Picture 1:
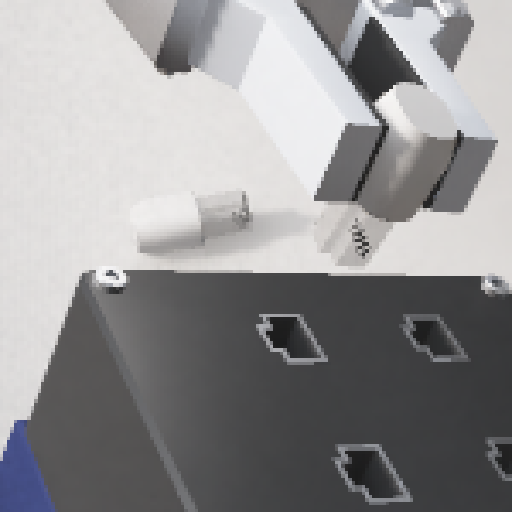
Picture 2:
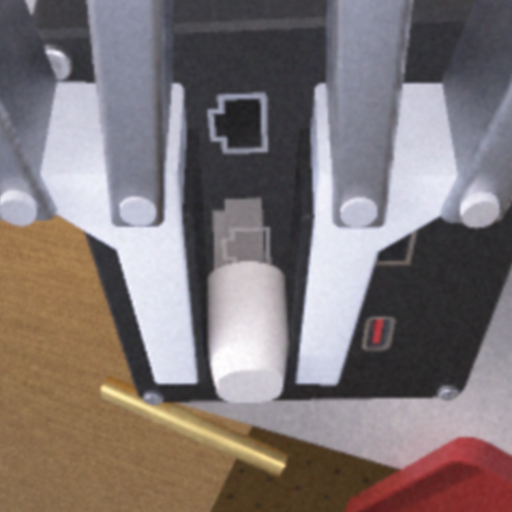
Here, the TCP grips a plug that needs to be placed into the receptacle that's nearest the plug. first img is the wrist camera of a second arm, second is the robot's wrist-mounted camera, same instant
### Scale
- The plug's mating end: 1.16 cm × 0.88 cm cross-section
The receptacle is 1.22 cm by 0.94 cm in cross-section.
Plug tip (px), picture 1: (339, 245)
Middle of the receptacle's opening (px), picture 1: (294, 338)
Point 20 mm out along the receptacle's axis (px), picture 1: (330, 258)
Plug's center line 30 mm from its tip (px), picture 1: (413, 129)
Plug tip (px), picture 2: (242, 217)
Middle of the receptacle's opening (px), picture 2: (243, 124)
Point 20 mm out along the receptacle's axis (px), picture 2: (242, 198)
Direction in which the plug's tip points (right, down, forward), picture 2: [-0.03, -0.94, 0.35]
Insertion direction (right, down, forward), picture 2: [0.01, -0.88, 0.47]
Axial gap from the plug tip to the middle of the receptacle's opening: 23.9 mm
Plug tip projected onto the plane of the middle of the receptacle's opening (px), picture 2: (243, 128)
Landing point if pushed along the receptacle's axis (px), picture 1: (296, 341)
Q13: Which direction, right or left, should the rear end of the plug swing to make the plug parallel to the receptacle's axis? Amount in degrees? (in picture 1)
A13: Left, 7 degrees
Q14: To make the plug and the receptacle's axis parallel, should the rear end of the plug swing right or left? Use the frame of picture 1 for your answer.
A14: Left
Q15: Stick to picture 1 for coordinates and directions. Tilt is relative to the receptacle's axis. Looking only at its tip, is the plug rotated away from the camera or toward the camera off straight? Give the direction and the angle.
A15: Away from the camera, 5°
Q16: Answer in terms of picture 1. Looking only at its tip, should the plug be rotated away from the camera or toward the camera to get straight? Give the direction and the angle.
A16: Toward the camera, 5°
